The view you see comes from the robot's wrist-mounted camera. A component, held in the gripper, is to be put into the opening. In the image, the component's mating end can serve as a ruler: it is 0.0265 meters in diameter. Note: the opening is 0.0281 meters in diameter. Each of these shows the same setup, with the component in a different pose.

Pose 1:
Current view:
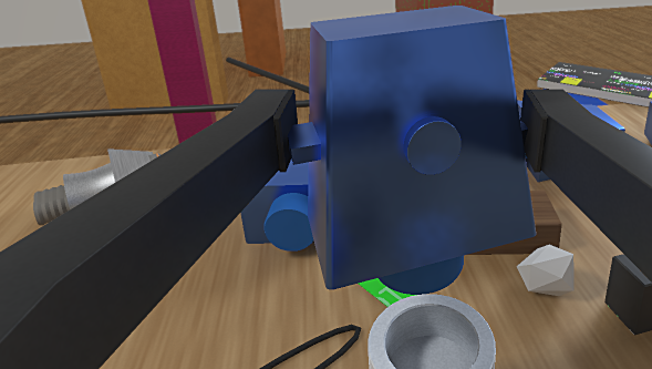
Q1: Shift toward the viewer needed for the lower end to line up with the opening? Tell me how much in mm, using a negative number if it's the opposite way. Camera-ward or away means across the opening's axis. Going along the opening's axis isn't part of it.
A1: +4

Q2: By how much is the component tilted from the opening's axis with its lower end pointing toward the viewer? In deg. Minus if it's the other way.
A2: +2

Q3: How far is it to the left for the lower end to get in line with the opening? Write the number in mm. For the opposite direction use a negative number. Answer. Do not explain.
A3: -4
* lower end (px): [418, 263]
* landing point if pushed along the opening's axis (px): [418, 329]
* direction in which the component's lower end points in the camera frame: [0.06, 0.94, 0.34]

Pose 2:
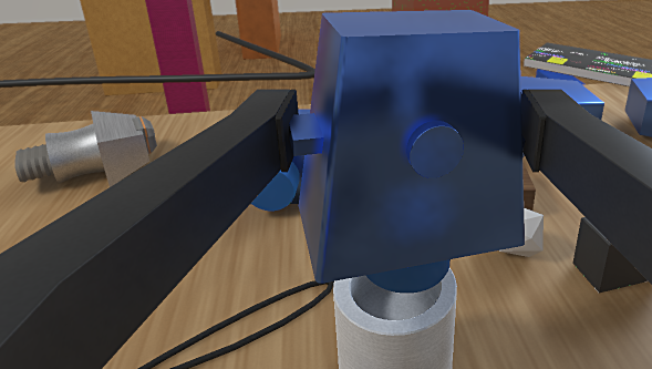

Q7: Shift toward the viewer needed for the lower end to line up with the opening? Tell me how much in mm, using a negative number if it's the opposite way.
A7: -5

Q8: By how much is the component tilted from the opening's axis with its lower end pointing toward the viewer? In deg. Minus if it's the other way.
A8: +2

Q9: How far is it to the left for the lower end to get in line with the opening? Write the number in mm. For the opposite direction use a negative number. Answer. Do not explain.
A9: +3
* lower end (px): [404, 262]
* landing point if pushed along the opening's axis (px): [404, 294]
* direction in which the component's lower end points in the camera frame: [-0.04, 0.93, 0.36]
